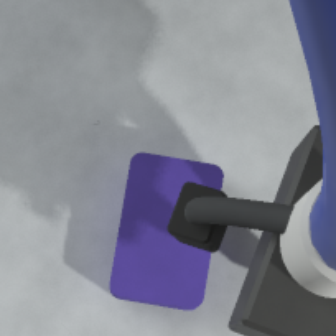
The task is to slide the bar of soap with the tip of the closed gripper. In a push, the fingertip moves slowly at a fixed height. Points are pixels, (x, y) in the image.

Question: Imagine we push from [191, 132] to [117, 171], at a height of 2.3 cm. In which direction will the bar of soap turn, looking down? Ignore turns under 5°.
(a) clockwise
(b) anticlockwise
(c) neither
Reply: b
